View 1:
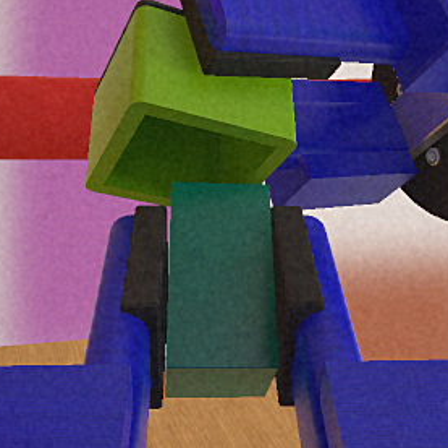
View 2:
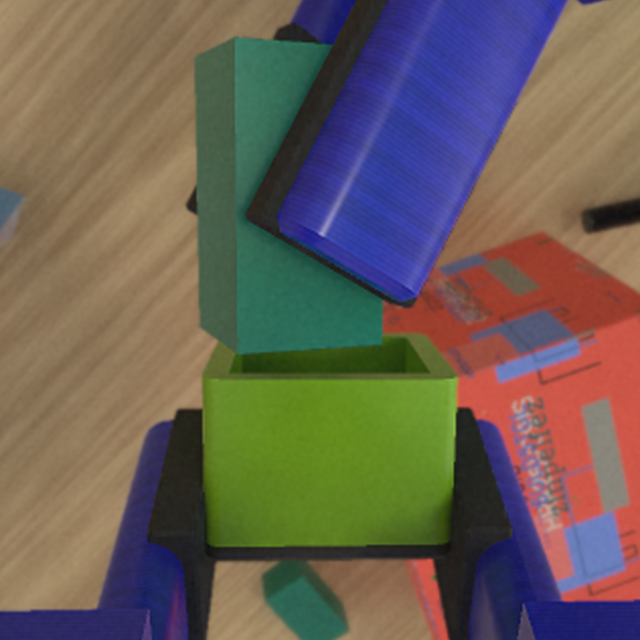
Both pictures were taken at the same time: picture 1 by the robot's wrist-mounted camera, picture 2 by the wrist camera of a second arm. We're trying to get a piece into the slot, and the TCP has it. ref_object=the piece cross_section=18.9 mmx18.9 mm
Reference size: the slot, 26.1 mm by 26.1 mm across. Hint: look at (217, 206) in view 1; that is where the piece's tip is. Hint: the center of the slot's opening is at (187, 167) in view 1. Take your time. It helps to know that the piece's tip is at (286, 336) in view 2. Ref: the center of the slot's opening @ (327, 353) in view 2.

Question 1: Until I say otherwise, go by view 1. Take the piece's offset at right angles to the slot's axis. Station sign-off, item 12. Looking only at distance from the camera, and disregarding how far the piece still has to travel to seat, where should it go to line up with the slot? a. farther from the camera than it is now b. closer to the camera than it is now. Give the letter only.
b
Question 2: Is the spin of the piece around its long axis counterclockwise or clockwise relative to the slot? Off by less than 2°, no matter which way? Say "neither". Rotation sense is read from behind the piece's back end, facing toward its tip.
Counterclockwise
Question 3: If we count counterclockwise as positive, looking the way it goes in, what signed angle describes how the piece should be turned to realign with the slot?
-20°
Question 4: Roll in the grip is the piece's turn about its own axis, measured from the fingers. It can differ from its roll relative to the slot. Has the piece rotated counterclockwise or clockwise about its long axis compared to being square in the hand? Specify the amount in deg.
Clockwise, 2°
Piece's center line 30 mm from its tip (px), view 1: (218, 351)
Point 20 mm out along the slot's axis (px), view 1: (185, 260)
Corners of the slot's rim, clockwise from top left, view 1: (145, 114), (277, 147), (220, 209), (103, 185)
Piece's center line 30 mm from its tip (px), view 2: (287, 101)
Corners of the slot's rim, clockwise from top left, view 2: (241, 336), (406, 336), (430, 373), (228, 373)
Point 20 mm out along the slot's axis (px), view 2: (328, 212)
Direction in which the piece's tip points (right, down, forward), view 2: [-0.02, 0.98, 0.20]
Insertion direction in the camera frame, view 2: [-0.02, 0.98, 0.20]
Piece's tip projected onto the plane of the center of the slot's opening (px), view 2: (286, 366)
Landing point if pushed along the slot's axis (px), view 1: (217, 189)
